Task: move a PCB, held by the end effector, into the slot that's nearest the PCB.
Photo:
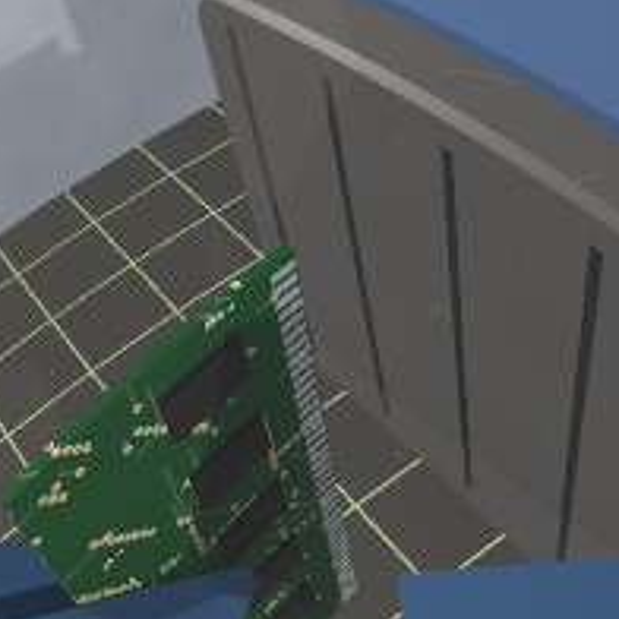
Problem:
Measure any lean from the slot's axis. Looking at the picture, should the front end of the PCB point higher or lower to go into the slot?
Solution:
lower
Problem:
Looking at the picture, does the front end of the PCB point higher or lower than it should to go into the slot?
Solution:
higher
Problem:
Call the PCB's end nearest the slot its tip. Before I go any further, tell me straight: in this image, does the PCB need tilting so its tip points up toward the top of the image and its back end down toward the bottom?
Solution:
No
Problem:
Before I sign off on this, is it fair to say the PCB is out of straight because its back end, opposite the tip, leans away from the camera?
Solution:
No
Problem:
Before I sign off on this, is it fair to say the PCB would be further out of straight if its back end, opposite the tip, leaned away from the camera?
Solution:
No
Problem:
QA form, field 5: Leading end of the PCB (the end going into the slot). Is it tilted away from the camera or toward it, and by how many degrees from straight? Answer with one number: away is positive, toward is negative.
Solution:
9°
